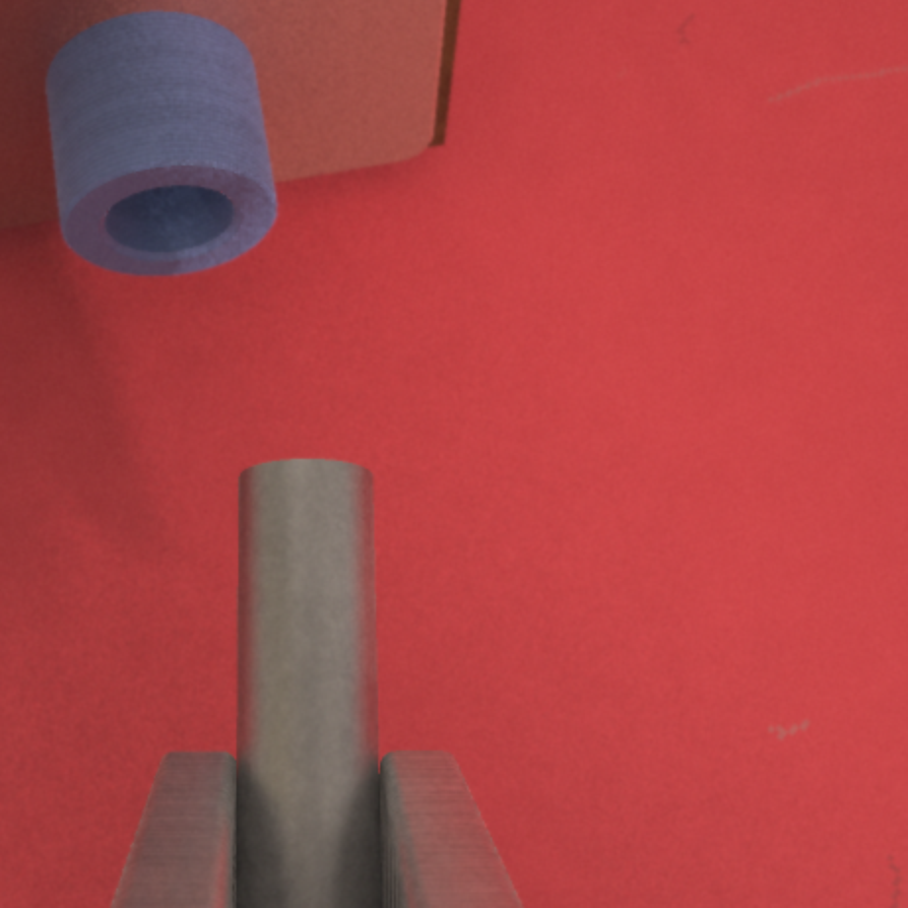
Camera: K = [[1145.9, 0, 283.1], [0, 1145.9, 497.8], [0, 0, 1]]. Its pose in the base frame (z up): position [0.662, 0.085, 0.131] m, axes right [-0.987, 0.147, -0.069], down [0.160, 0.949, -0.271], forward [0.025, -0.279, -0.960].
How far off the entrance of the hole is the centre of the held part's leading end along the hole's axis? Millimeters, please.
32 mm
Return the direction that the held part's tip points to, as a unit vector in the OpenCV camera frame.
[0.00, -0.97, 0.24]
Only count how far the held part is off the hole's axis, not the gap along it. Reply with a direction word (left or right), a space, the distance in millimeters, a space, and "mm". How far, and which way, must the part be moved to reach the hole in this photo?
left 9 mm
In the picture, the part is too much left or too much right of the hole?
Too much right
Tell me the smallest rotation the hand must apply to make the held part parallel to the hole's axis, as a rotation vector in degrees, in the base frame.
[2, 0, 8]
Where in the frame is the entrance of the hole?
(170, 225)
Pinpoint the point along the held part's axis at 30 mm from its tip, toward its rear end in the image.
(308, 834)
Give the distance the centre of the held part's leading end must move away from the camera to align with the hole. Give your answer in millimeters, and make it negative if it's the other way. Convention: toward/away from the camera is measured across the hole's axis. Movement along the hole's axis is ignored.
9
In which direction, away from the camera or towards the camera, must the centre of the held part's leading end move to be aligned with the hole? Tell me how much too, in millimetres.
away, 9 mm
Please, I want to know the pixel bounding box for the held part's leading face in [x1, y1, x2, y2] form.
[239, 458, 373, 493]
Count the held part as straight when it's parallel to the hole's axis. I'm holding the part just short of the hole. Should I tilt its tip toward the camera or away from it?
Away from the camera.
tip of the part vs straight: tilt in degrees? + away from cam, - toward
-2°
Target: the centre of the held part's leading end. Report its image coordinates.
(305, 477)
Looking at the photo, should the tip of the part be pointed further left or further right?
It should be pointed further left.
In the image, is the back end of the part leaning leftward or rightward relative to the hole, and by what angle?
Leftward, 8°
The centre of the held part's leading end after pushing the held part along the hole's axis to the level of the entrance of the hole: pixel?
(255, 162)
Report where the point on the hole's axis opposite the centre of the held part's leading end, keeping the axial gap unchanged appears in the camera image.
(210, 520)
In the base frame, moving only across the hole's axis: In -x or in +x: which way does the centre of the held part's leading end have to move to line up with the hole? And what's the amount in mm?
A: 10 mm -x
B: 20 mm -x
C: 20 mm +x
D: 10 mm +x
D
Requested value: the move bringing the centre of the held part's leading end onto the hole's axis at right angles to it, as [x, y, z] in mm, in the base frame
[9.6, 0.0, -8.9]
